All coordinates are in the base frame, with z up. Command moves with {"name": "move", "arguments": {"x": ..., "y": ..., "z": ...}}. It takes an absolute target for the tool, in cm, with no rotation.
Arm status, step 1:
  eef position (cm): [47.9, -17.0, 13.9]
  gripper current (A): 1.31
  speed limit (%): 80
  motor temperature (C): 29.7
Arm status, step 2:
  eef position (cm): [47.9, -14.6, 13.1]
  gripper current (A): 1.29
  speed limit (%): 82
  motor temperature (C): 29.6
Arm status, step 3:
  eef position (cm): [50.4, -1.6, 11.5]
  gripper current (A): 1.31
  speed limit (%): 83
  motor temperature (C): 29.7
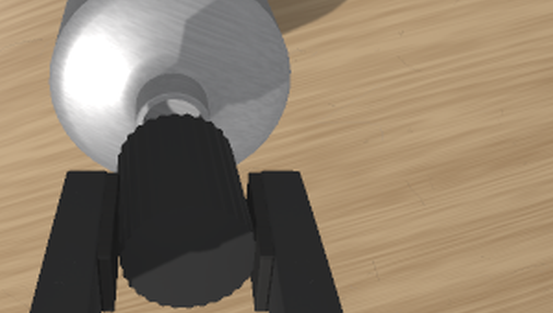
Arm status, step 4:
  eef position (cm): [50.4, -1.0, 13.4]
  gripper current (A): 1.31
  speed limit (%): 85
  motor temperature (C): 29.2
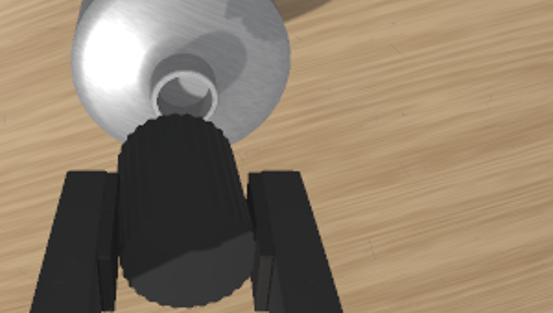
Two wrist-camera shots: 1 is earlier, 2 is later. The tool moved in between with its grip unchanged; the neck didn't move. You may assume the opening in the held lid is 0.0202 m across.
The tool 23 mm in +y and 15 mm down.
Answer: {"name": "move", "arguments": {"x": 50.4, "y": 1.3, "z": 11.9}}
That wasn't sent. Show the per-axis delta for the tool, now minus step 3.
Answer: [0.0, 0.6, 1.9]
